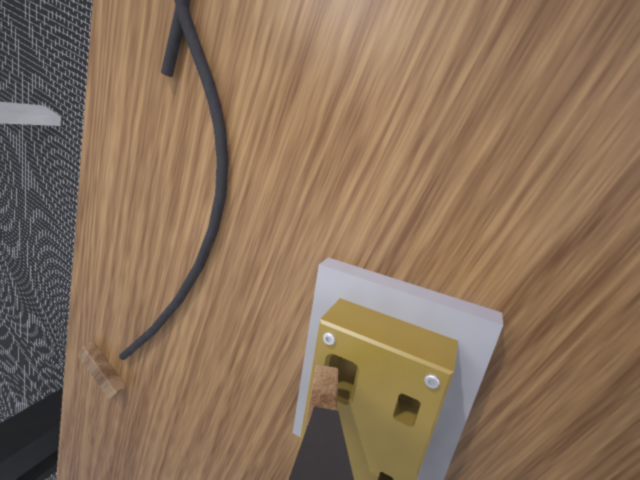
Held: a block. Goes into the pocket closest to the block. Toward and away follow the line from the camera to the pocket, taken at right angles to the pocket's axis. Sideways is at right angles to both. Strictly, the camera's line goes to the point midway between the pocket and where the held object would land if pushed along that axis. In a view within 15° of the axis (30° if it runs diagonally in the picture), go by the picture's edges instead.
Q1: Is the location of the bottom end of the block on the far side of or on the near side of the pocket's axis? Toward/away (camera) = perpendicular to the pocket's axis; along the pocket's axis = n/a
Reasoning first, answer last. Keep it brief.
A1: Tip at x=324, y=380, pocket at x=339, y=379
Gap along the axis ≈ 2.7 mm
Pushed straight in, it lands at x=327, y=376
Its miss has a component of 4.8 px to the far side
Scale that way ≈ 1.96 px/mm
Offset = 4.8 / 1.96 = 2.4 mm
=> Far side
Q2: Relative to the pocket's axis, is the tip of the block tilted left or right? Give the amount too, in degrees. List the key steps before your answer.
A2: Tip at x=324, y=380
10 mm back along its center line: x=322, y=400
If it were straight, that would be at x=312, y=397
The difference has a component of 9.8 px right
At about 2.89 px/mm, that's 9.8 / 2.89 = 3.4 mm
Its back end leans asin(3.4 / 10) = 20° that way, so its tip points left
=> Left, 20 degrees
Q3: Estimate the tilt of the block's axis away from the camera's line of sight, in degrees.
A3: 42 degrees
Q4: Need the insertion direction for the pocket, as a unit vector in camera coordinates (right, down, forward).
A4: [0.43, -0.25, 0.87]
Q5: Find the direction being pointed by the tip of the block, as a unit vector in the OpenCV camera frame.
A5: [0.08, -0.33, 0.94]
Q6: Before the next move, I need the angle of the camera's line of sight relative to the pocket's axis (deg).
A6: 43 degrees
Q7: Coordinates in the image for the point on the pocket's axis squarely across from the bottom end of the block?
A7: x=336, y=383
